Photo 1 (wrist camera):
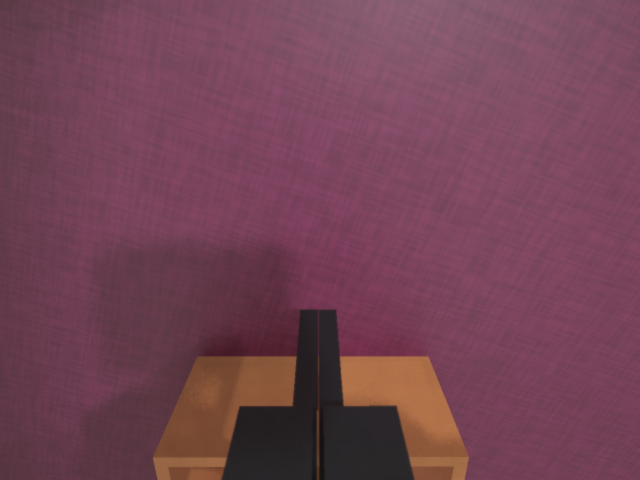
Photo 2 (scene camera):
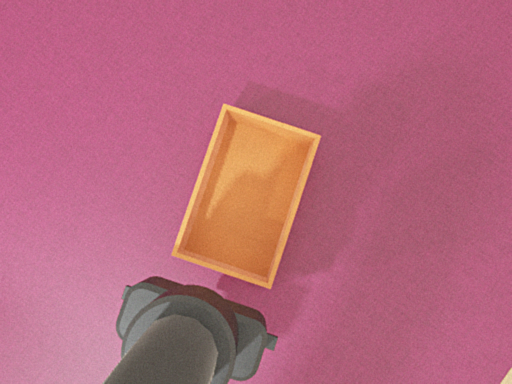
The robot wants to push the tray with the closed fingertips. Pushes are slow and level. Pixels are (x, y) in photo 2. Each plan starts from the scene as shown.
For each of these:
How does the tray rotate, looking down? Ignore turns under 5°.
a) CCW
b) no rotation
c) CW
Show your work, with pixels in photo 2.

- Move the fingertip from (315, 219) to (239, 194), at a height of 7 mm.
Center of mass: (247, 197)
The line of the push goes through the center of mass.
That leaves almost no lever to turn it.
Answer: b

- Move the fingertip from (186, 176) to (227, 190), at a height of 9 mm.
Center of mass: (247, 197)
The line of the push goes through the center of mass.
That leaves almost no lever to turn it.
Answer: b
